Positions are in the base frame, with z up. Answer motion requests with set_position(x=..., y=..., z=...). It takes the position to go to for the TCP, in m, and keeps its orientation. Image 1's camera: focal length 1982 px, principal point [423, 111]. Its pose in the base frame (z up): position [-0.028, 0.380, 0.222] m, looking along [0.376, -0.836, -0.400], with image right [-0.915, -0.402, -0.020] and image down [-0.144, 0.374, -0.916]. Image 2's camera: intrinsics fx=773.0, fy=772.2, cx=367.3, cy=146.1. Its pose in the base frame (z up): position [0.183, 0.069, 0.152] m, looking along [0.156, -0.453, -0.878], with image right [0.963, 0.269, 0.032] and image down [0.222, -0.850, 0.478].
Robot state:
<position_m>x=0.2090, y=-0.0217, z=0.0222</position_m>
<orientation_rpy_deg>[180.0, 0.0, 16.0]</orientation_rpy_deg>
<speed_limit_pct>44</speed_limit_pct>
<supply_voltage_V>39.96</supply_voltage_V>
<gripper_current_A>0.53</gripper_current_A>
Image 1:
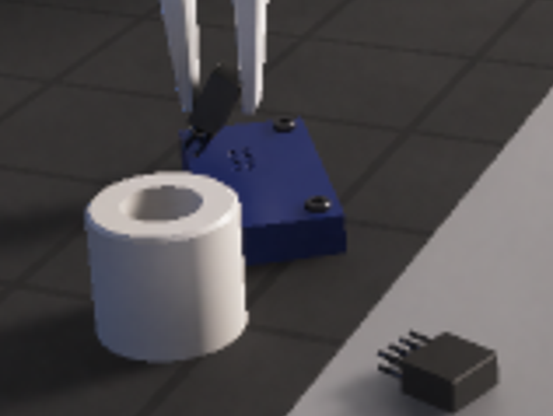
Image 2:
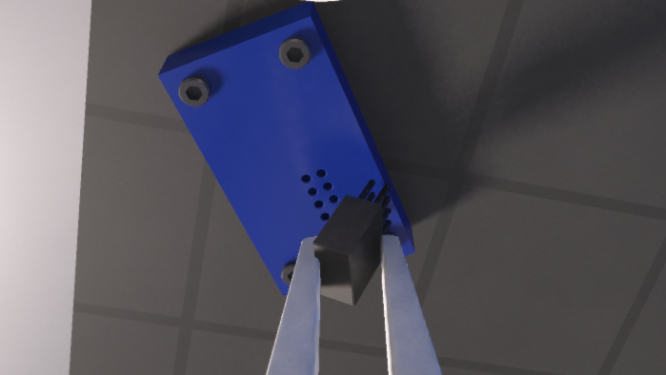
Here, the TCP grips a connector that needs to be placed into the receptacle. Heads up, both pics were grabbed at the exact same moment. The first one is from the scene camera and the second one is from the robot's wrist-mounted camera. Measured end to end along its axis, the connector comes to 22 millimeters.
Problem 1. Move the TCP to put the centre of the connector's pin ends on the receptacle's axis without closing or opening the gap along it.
set_position(x=0.1970, y=-0.0246, z=0.0222)

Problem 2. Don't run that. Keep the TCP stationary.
set_position(x=0.2090, y=-0.0217, z=0.0222)
